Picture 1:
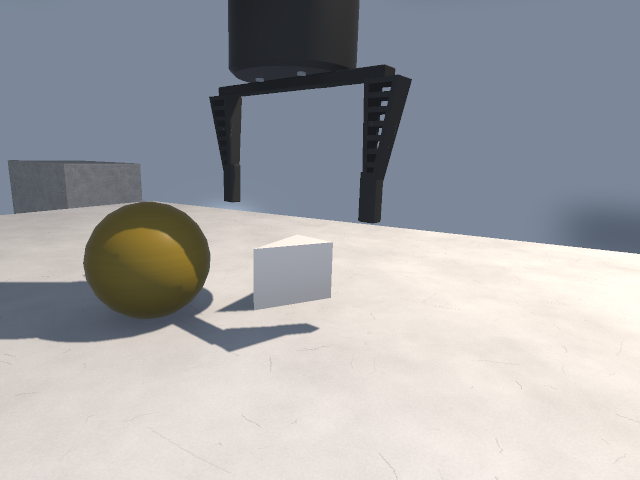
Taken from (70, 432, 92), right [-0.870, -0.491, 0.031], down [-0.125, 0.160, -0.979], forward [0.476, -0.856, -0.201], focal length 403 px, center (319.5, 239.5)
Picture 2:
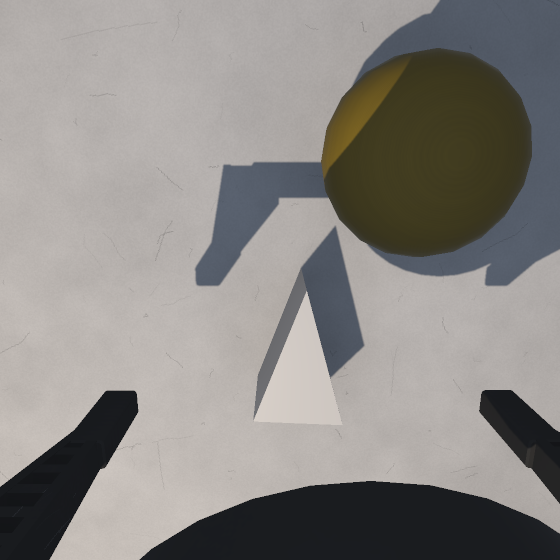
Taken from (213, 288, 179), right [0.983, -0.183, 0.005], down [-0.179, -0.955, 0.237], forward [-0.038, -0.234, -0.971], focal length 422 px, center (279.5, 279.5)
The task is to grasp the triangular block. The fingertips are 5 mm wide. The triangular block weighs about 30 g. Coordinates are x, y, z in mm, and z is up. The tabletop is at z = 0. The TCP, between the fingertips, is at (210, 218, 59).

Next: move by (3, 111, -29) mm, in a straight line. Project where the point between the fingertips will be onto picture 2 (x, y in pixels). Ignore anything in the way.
(254, 46)

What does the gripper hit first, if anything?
The ball
